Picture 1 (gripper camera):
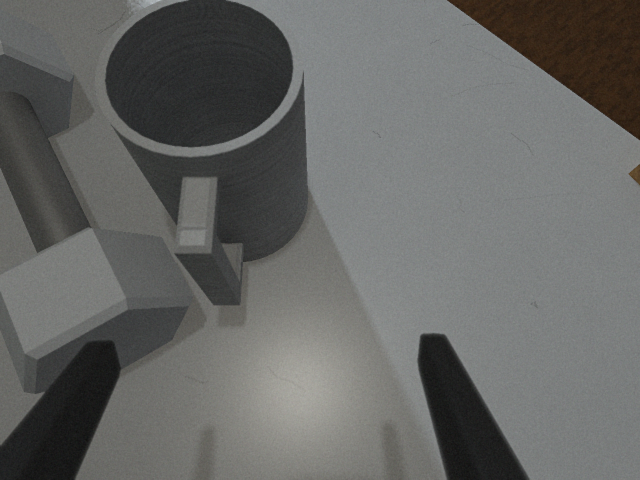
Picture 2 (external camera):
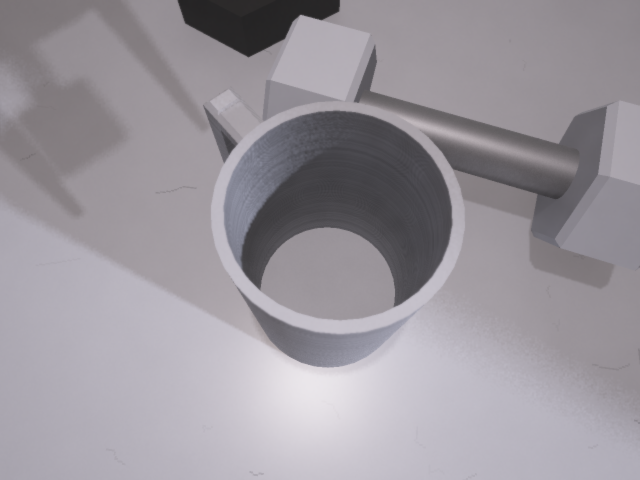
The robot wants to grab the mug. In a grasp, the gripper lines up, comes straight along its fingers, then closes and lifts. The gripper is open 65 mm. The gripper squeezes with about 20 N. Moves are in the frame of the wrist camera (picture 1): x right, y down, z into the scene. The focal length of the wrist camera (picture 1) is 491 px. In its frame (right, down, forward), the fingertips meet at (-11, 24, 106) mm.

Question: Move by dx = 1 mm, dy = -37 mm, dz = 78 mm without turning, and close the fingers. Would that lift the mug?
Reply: No.

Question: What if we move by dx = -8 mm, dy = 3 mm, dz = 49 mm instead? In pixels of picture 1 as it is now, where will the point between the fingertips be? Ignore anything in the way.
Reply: (258, 325)

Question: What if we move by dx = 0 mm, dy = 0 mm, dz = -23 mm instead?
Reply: (254, 383)
